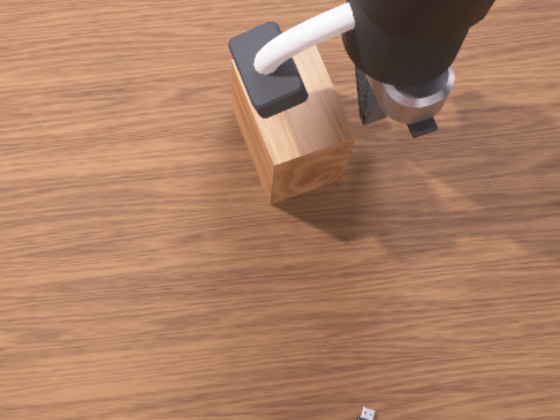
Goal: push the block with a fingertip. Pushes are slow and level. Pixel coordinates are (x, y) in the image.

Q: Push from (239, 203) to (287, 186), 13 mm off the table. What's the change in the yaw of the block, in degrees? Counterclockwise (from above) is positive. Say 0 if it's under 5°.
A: 25
